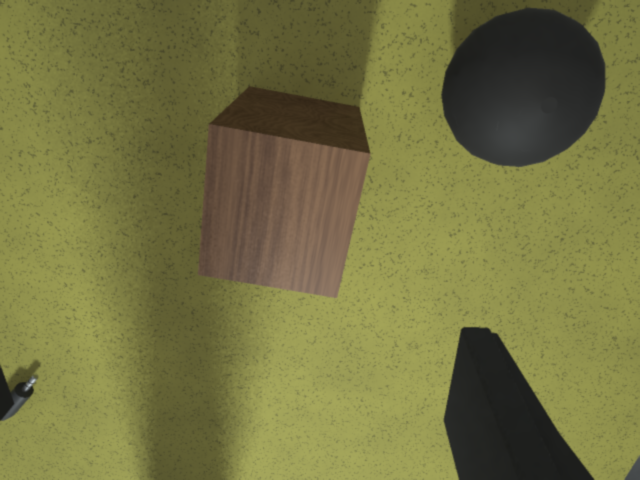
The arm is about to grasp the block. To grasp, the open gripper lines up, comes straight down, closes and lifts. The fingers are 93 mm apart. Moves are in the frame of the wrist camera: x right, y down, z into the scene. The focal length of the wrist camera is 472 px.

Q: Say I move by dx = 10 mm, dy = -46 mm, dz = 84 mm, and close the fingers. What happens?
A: It's held firmly, and lifts cleanly.
